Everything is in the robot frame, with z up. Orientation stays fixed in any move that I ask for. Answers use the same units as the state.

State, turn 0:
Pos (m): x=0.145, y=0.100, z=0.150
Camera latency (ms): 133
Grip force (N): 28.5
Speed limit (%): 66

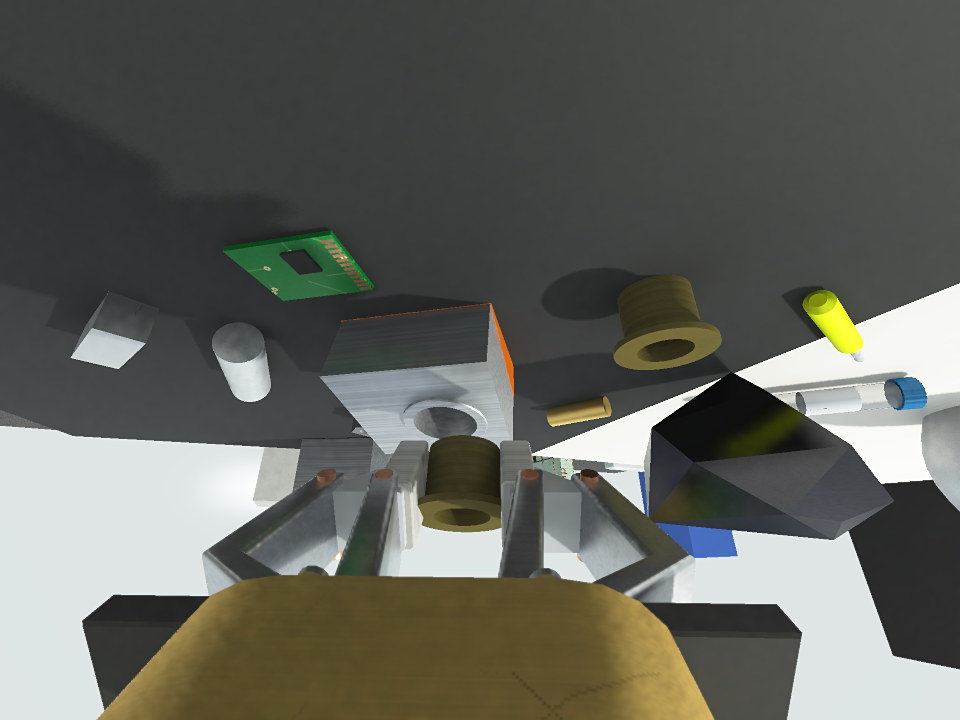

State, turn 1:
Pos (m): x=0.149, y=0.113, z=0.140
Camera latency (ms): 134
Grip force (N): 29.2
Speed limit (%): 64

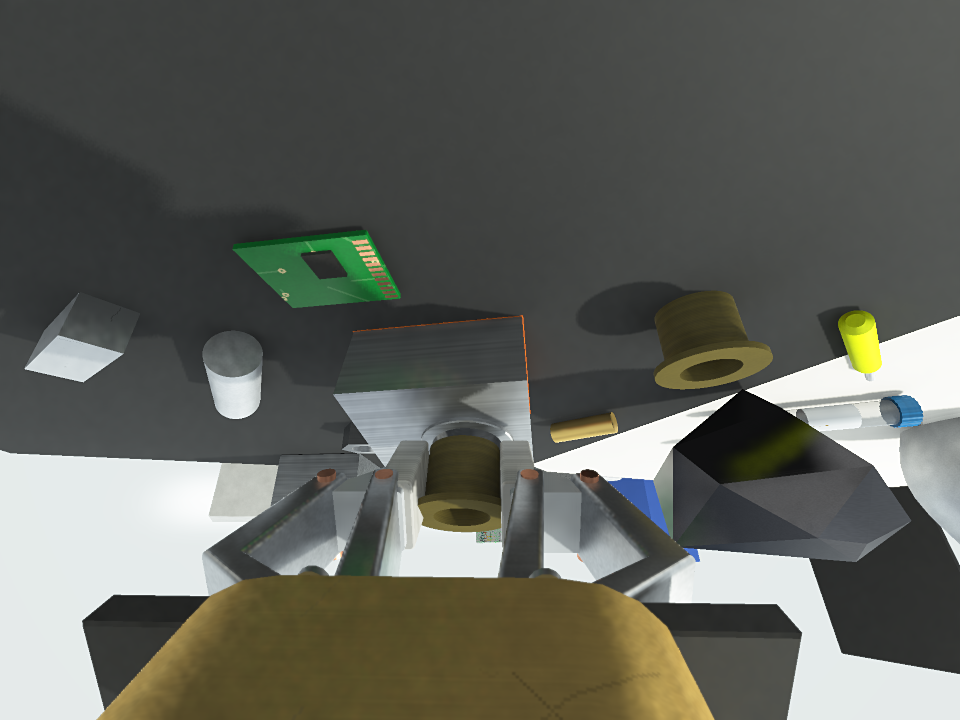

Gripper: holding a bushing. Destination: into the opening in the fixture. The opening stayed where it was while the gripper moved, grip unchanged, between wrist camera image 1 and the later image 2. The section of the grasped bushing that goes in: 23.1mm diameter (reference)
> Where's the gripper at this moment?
x=0.149, y=0.113, z=0.140
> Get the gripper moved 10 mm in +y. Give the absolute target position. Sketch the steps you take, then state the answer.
Now at x=0.149, y=0.113, z=0.140
Move by x=0.000, y=0.010, z=0.000
x: 0.149 + 0.000 = 0.149
y: 0.113 + 0.010 = 0.123
z: 0.140 + 0.000 = 0.140
=> x=0.149, y=0.123, z=0.140
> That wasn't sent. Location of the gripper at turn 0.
x=0.145, y=0.100, z=0.150
